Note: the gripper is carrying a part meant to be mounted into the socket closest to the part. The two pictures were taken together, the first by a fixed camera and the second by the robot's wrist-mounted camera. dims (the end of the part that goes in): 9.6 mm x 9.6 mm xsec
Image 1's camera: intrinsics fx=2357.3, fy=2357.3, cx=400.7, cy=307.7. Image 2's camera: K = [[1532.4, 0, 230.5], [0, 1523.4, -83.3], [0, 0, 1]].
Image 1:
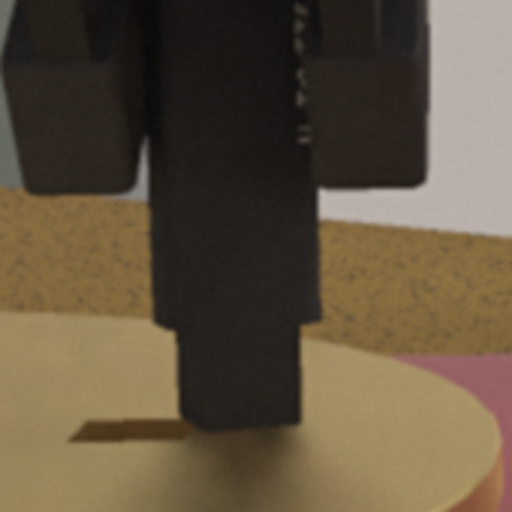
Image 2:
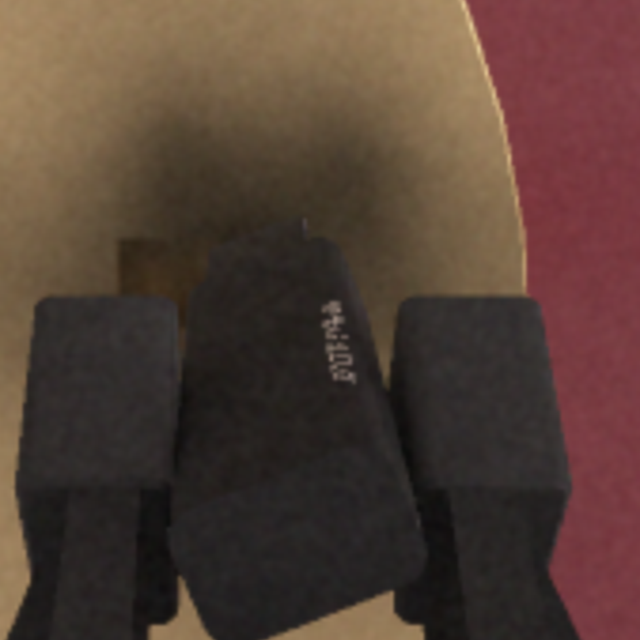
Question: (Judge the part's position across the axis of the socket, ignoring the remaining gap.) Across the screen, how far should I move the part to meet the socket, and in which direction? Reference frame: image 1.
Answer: 10 mm to the left
